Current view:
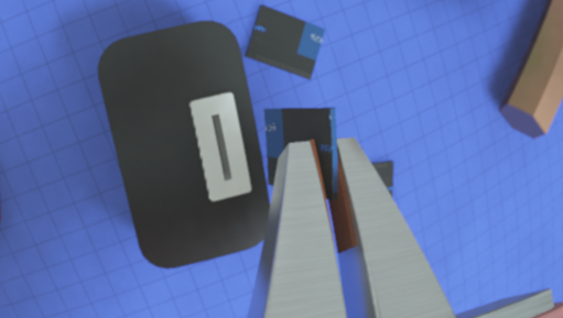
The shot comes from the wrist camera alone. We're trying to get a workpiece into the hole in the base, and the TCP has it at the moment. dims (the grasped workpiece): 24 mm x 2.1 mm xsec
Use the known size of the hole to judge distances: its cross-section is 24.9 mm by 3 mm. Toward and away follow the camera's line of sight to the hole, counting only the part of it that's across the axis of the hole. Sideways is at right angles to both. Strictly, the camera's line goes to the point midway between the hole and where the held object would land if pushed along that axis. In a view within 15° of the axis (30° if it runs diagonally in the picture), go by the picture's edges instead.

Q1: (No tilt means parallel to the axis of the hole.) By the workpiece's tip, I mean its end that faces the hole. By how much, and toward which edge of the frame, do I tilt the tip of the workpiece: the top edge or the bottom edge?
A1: 12° toward the top edge

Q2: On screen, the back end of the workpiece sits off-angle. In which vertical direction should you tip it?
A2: Down

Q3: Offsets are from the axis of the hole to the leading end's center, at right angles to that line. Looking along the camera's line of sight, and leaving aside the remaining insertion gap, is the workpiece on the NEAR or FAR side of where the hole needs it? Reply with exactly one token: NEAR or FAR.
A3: FAR

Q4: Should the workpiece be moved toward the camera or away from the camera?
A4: toward the camera

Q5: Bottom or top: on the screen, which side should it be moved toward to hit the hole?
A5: bottom

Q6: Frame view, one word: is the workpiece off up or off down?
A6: up

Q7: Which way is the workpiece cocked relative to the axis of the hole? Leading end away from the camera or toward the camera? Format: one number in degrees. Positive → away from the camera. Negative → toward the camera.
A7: -11

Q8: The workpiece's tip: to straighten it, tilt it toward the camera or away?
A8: Away, by 11°.

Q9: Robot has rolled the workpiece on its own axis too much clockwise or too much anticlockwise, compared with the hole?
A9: clockwise

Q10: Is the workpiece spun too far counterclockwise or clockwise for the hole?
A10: Clockwise

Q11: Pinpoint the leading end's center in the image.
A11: [268, 146]

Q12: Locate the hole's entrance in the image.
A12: [222, 147]

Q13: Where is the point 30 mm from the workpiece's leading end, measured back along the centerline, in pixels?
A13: [330, 153]

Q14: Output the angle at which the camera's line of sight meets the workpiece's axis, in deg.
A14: 33°

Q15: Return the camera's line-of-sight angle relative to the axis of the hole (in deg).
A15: 16°

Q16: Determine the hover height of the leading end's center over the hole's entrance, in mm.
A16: 25 mm

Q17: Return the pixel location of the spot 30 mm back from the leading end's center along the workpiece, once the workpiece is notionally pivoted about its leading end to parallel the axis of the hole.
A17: [304, 165]

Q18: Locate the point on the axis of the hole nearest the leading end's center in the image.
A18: [239, 160]

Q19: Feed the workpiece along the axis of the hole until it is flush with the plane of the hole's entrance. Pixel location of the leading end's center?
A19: [247, 136]
